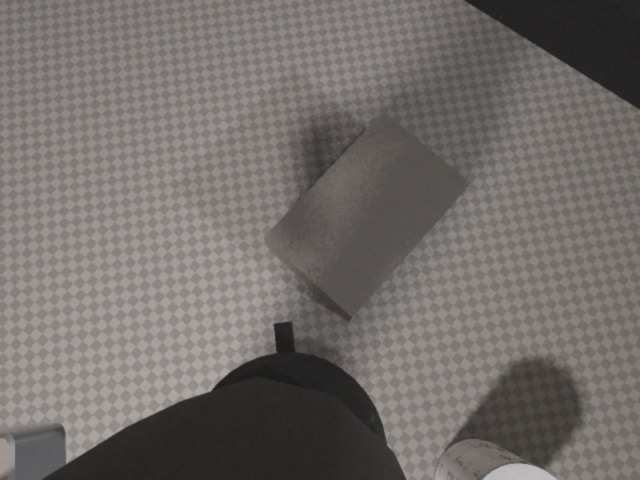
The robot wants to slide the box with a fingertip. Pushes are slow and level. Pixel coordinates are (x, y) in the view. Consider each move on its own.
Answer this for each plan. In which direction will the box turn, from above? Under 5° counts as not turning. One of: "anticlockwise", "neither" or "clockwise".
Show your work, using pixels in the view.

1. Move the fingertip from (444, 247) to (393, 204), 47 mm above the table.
Center of mass: (365, 218)
Looking along the push, its line passes 23 mm right of the center of mass.
Pushing on the right turns it counterclockwise.
Answer: anticlockwise

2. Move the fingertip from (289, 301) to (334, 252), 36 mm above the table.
Center of mass: (365, 218)
The line of the push goes through the center of mass.
That leaves almost no lever to turn it.
Answer: neither
